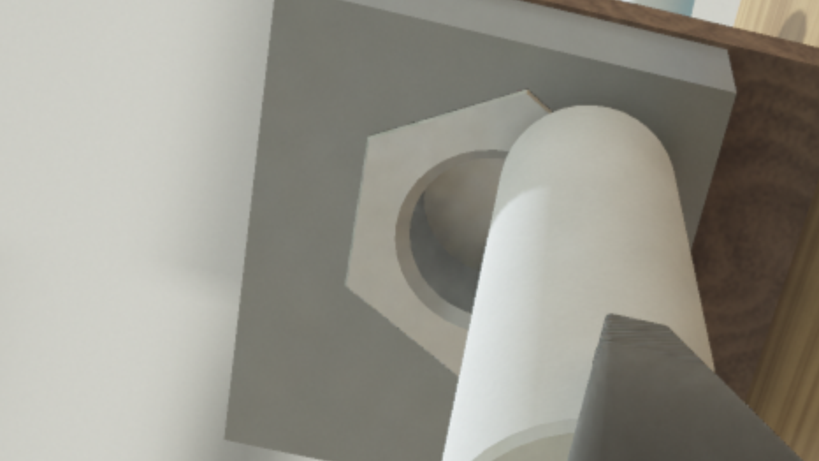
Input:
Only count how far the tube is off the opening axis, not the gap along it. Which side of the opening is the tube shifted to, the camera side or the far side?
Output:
The camera side, 11.6 mm.
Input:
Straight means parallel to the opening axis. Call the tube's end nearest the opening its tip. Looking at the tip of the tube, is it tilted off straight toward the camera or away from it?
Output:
Away
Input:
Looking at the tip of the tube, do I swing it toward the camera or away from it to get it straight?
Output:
Toward
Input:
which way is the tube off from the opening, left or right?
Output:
right
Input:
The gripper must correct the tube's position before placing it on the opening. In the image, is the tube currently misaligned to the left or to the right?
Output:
To the right
